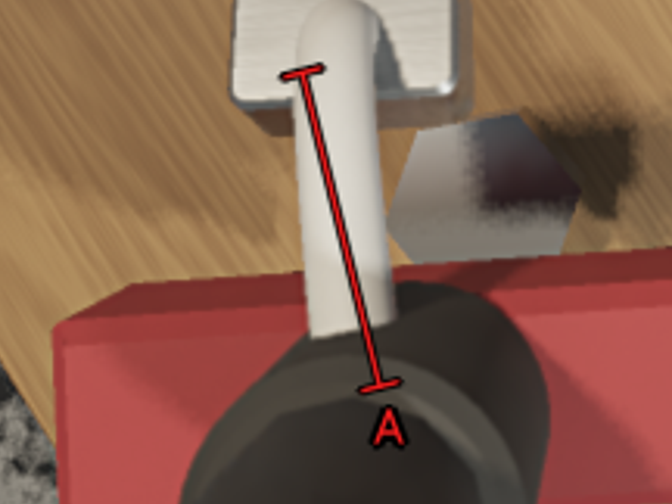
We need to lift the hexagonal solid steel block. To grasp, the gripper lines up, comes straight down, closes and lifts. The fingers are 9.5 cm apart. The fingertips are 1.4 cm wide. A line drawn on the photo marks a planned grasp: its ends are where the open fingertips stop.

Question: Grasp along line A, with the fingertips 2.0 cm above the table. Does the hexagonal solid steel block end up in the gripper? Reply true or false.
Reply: false
